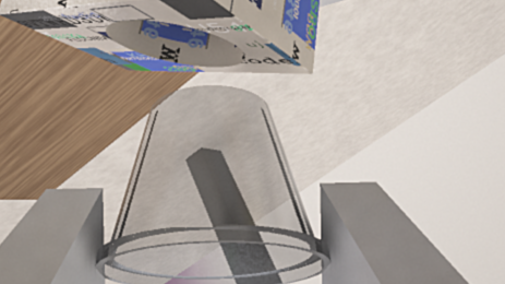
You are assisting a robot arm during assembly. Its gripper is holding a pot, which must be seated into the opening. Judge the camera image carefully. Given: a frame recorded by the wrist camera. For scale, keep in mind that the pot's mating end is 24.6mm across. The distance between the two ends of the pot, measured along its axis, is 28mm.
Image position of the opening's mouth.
[175, 46]

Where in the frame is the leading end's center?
[209, 116]

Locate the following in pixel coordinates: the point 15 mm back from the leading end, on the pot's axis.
[211, 191]

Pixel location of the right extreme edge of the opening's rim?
[244, 59]

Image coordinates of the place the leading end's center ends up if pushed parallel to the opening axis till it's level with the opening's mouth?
[220, 54]

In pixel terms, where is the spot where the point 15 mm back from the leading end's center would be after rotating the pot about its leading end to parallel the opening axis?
[196, 194]

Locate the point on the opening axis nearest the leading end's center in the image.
[162, 107]

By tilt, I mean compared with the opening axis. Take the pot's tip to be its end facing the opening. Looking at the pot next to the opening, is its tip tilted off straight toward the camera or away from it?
Its tip is tilted off away from the camera.

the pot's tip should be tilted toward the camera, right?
yes
